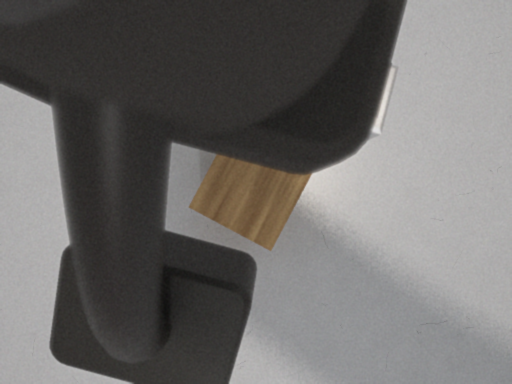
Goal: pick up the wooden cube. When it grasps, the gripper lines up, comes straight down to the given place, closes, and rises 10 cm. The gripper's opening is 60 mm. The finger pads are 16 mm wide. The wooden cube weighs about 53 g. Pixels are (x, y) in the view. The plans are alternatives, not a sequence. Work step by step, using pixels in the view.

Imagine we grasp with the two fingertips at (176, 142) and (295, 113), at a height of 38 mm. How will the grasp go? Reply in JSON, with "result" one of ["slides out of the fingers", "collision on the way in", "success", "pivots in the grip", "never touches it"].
Way in: clear.
The fingers overlap it by 7 mm from their tips.
They meet a corner or a slope.
That's too steep for friction to hold.
Answer: {"result": "slides out of the fingers"}

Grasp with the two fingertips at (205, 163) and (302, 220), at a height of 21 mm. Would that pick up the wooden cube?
Way in: clear.
The fingers overlap it by 24 mm from their tips.
Width at the pads: 44 mm
Once gripped, the pads press on it head-on.
Weight: about 53 g
Center of mass: (252, 188), 1 mm horizontally from the middle of where it's gripped
The pads can hold that.
Answer: Yes
